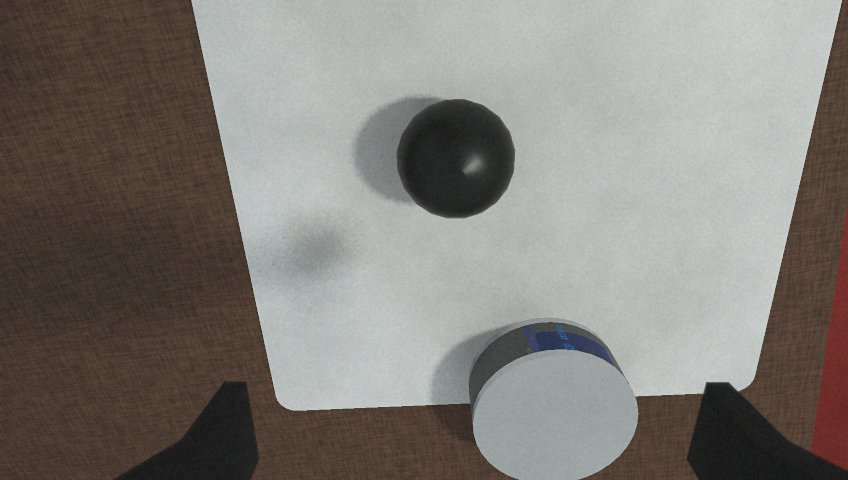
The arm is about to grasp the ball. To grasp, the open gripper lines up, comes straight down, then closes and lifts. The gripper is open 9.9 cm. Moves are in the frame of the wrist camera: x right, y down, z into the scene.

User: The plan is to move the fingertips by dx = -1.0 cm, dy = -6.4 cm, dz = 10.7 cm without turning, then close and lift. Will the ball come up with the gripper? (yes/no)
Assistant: yes
